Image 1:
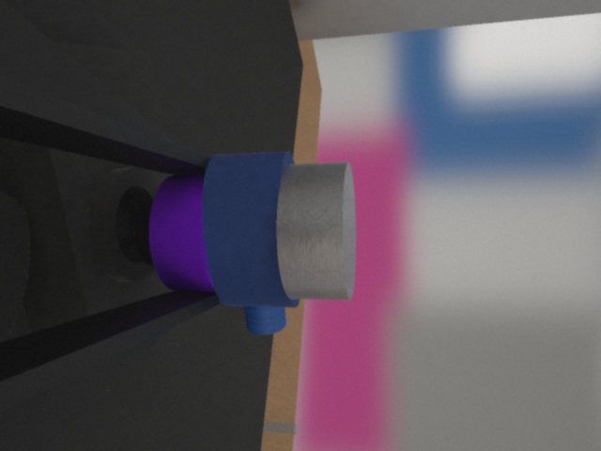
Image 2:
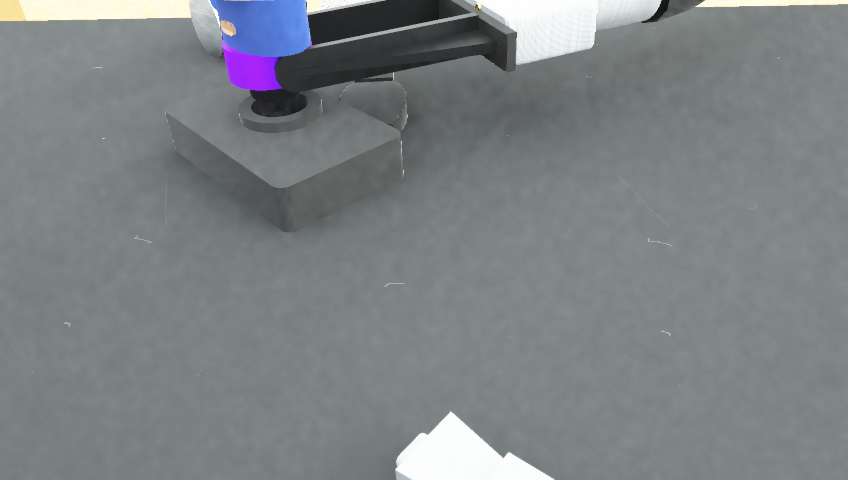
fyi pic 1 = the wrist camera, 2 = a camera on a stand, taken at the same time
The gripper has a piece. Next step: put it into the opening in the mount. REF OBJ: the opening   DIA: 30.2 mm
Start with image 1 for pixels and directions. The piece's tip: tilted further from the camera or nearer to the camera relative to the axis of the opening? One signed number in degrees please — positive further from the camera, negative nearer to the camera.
0.0
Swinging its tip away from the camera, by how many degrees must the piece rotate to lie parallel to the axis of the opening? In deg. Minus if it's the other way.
0.0
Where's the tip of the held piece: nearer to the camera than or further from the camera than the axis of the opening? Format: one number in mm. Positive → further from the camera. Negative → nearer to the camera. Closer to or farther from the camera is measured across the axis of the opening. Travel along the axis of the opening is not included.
0.4
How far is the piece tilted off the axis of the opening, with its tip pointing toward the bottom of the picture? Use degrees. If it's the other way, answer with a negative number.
0.0
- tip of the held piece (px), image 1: (152, 232)
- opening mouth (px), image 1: (138, 224)
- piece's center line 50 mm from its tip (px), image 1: (278, 231)
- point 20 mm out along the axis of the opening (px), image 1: (186, 224)
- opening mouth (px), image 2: (279, 104)
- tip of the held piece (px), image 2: (275, 92)
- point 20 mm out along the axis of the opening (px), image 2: (273, 68)
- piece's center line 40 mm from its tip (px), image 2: (262, 16)
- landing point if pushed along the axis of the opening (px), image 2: (277, 101)
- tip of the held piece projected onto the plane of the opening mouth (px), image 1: (139, 232)
